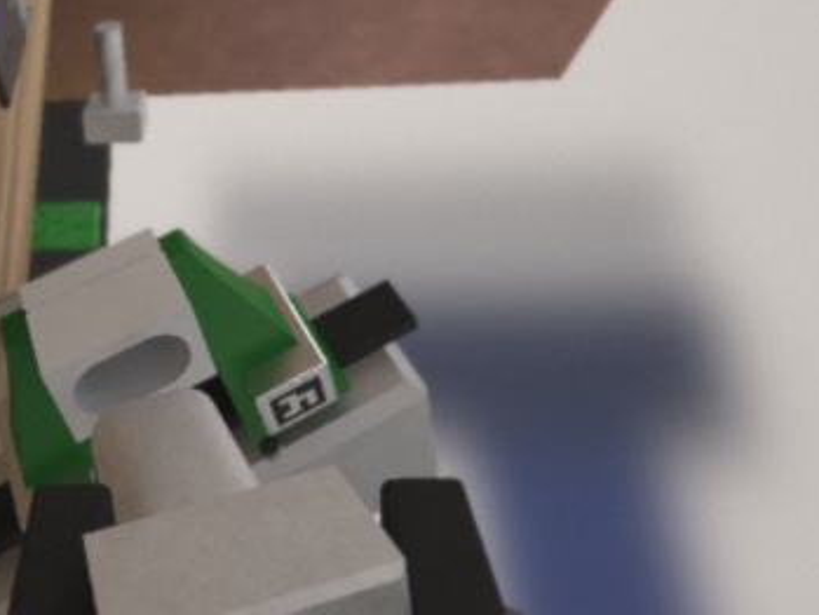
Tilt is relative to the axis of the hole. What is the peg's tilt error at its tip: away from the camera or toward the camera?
The tip is off by 21° away from the camera.
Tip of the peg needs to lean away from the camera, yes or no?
No
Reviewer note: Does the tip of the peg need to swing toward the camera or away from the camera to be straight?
The tip needs to swing 21° toward the camera.
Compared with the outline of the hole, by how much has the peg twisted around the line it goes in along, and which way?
Clockwise, 14°.
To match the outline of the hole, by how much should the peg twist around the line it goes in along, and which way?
Anticlockwise, 14°.
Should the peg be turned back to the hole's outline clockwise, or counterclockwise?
counterclockwise
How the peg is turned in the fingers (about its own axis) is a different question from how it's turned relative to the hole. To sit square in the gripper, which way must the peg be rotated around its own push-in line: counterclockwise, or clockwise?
It must be rotated clockwise, by 5 degrees.
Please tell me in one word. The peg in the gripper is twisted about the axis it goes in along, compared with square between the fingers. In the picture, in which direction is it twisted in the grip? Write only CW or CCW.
CCW
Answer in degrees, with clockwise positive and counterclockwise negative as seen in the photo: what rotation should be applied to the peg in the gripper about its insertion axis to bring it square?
+5°
